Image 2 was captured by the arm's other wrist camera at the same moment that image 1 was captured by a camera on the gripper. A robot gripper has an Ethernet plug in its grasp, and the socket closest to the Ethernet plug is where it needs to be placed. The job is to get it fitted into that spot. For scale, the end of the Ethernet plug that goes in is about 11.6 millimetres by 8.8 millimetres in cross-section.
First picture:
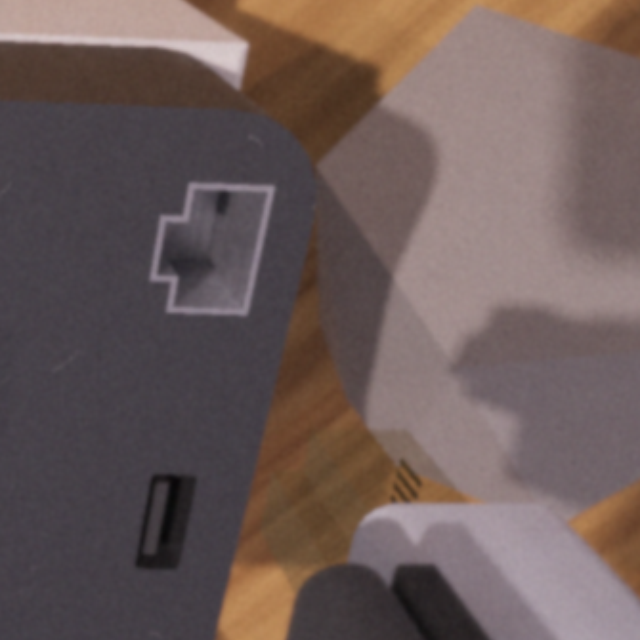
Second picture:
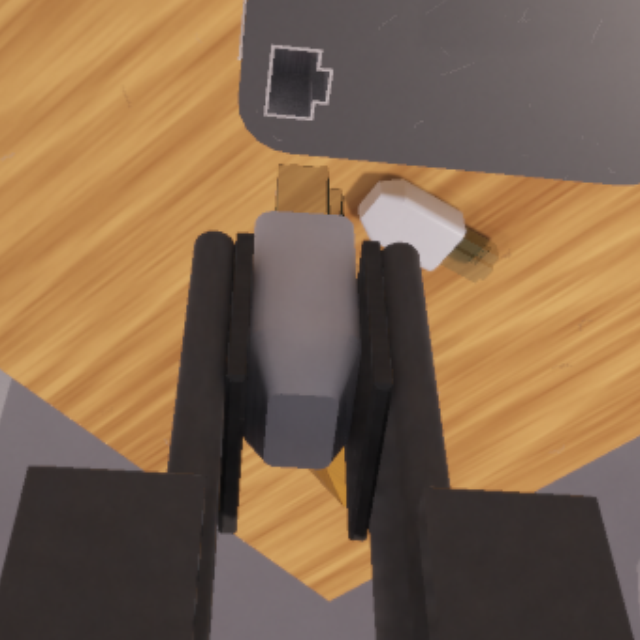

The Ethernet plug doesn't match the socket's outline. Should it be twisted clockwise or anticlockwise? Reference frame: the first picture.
clockwise
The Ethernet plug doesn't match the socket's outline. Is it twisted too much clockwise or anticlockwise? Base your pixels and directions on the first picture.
anticlockwise
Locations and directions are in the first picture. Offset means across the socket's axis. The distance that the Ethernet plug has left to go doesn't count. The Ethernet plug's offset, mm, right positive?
-1 mm
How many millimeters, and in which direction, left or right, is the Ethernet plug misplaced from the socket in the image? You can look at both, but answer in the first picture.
1 mm, left
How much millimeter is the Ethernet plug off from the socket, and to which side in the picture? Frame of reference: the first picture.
1 mm to the left
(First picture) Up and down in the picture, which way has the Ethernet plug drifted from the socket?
Down
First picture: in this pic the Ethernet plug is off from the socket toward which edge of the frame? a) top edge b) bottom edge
b
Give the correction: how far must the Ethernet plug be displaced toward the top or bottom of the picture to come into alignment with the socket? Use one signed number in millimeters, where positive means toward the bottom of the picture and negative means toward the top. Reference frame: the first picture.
-5 mm
